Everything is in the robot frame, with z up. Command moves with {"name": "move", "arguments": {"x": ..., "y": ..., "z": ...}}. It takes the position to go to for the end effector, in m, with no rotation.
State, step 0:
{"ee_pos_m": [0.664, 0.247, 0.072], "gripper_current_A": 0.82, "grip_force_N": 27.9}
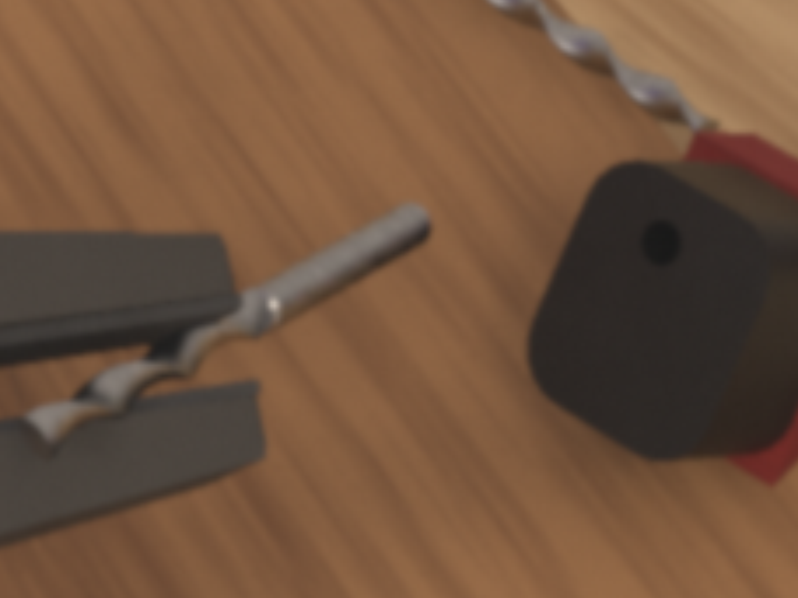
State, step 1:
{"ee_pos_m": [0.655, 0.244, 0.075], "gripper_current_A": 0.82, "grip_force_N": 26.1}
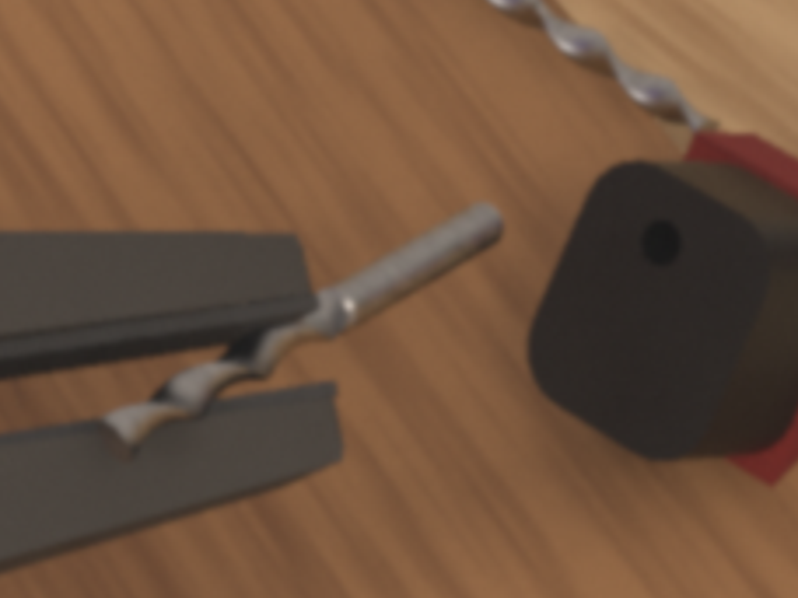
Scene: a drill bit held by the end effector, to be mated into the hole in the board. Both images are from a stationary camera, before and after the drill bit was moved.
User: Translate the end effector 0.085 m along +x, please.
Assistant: {"name": "move", "arguments": {"x": 0.740, "y": 0.244, "z": 0.075}}
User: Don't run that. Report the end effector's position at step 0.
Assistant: [0.664, 0.247, 0.072]
